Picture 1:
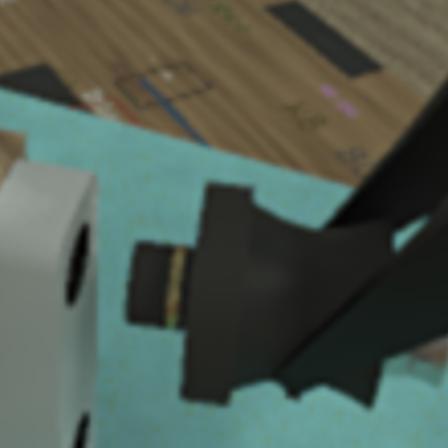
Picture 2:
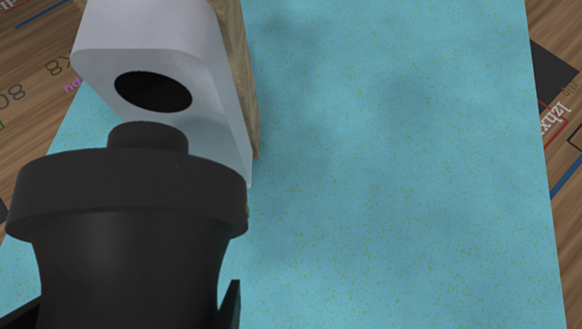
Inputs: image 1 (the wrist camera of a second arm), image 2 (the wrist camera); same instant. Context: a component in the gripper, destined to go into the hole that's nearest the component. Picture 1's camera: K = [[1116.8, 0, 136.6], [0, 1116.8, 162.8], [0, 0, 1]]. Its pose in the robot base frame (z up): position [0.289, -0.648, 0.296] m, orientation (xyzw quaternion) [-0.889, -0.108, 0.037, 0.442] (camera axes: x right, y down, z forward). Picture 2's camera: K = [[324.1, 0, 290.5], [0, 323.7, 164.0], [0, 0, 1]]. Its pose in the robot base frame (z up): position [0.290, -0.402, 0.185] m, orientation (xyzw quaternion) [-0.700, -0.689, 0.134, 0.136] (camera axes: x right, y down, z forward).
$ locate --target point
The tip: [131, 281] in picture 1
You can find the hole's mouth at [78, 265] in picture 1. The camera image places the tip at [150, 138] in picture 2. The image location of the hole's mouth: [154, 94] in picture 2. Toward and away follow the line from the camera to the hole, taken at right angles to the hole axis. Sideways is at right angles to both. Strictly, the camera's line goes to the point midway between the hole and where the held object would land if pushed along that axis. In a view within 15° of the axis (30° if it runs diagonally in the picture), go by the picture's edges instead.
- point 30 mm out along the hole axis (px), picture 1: [192, 287]
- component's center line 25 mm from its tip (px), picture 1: [228, 294]
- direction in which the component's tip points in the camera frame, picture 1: [-0.99, -0.11, 0.11]
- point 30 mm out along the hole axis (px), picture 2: [137, 186]
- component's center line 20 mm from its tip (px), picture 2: [145, 203]
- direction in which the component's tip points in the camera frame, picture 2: [-0.09, -0.92, 0.37]
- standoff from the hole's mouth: 14.1 mm
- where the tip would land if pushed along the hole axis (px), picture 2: [157, 98]
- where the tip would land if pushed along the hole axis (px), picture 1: [78, 271]
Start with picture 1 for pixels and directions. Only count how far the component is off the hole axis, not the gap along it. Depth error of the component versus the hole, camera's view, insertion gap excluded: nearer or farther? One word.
farther
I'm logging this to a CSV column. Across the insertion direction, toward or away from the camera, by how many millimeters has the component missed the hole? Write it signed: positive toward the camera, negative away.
-1.6
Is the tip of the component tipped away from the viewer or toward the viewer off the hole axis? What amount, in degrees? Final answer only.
toward, 4°
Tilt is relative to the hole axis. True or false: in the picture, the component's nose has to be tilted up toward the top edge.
True
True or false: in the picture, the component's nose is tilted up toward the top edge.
False
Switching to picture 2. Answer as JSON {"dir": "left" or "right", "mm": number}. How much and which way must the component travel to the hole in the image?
{"dir": "left", "mm": 1.0}
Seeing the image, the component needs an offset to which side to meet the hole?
The left
